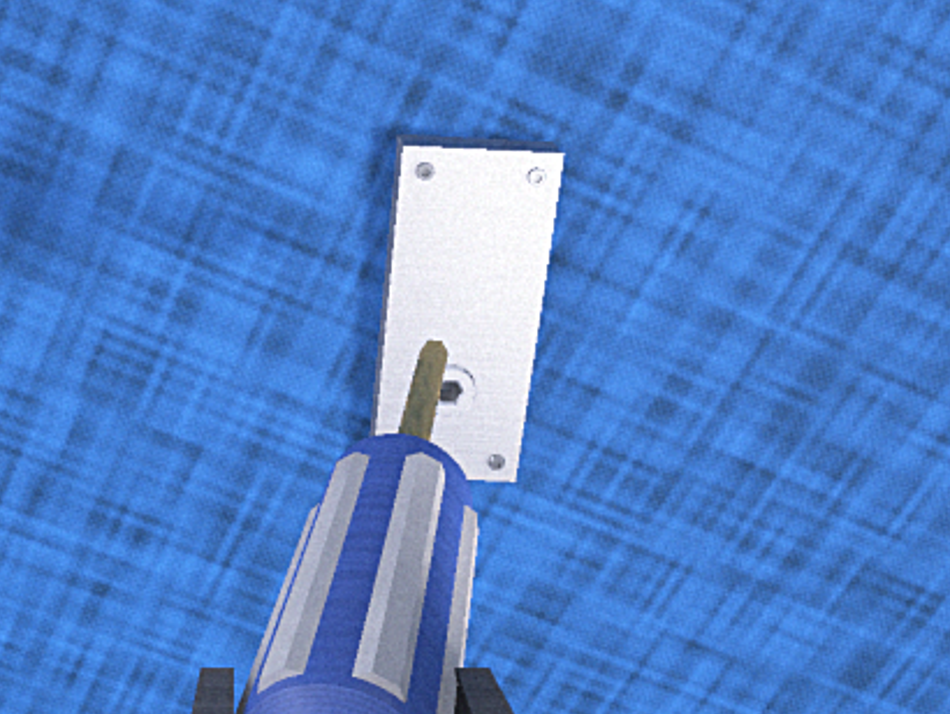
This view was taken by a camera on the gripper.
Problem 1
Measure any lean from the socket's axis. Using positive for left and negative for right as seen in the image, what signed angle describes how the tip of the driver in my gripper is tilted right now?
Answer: -11°
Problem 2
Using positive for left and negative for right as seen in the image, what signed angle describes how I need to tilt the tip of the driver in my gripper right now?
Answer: 11°
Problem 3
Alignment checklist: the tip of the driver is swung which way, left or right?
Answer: right
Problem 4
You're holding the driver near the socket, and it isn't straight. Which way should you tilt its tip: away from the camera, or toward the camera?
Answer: toward
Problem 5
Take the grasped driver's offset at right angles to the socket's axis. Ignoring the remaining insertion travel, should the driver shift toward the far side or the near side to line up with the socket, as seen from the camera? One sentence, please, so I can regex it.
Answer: It should shift toward the far side.
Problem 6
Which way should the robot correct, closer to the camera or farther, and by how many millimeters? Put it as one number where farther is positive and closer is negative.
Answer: +30.6 mm
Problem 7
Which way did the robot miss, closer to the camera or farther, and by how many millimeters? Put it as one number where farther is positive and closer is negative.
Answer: -30.6 mm
